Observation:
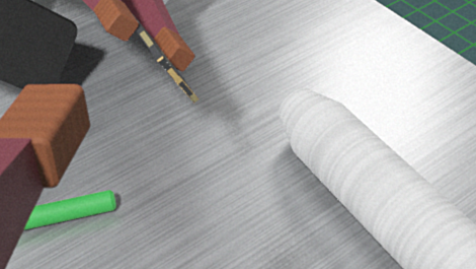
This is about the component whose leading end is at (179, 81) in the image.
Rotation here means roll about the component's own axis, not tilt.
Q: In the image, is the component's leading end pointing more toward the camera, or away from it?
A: Toward
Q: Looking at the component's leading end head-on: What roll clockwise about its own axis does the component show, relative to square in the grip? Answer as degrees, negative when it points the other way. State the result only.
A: 18
